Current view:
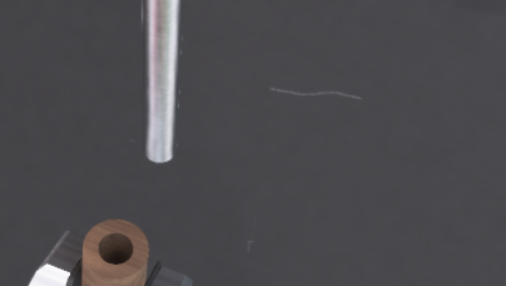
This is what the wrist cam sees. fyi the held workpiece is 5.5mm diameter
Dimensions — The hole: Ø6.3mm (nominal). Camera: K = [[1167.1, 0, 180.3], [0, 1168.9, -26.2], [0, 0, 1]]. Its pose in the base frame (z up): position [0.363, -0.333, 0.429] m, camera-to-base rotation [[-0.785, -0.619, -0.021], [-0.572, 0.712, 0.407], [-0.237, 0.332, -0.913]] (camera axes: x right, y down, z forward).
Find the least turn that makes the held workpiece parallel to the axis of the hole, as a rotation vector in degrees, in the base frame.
[7, 3, -1]
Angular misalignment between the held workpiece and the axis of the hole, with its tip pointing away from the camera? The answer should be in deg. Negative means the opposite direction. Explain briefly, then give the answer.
If it were straight, the held workpiece would be seen about 35° from end-on
It's seen about 27° from end-on
Its tail end leans 35 - 27 = 8° toward the camera, so its tip points away from the camera
Final answer: +8
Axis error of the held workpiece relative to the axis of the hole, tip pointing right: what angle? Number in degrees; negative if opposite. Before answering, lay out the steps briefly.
Tip at (159, 147)
30 mm back along its center line: (162, 49)
If it were straight, that would be at (173, 27)
The difference has a component of 9.5 px left
At about 7.04 px/mm, that's 9.5 / 7.04 = 1.3 mm
Its tail end leans asin(1.3 / 30) = 2° that way, so its tip points right
Final answer: +2
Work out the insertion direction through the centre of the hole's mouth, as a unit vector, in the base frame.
[-0.37, 0.82, -0.42]
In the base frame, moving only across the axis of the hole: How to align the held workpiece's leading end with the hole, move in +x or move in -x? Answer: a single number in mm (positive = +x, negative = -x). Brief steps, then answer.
Move right ≈ -5.9 mm, along [-0.84, -0.50, -0.22]
Move away from the camera ≈ -1.9 mm, along [0.39, -0.27, -0.88]
x: -5.9 × -0.84 + -1.9 × 0.39 = 4.2 mm
Final answer: +4.2
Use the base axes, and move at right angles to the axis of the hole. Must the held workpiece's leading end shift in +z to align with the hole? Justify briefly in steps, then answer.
Move right ≈ -5.9 mm, along [-0.84, -0.50, -0.22]
Move away from the camera ≈ -1.9 mm, along [0.39, -0.27, -0.88]
z: -5.9 × -0.22 + -1.9 × -0.88 = 3.0 mm
Final answer: yes
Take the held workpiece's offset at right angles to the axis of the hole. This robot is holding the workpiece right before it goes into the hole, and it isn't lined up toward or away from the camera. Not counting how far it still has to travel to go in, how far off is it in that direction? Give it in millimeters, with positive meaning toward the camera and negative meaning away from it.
-1.9 mm
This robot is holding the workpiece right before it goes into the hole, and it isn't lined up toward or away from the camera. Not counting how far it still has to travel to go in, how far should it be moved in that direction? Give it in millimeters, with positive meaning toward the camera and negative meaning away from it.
+1.9 mm
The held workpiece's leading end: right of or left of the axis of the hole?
right
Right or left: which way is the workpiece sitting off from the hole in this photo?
right
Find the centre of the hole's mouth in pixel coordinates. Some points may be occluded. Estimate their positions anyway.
(115, 248)
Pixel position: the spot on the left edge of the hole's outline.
(98, 247)
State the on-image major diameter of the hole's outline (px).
35 px
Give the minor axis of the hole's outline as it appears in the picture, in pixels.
31 px
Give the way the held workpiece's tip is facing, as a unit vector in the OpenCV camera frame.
[-0.02, 0.58, 0.81]
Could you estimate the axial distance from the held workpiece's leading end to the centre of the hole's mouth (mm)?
30.0 mm
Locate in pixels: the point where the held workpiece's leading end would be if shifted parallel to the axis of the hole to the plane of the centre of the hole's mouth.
(149, 241)
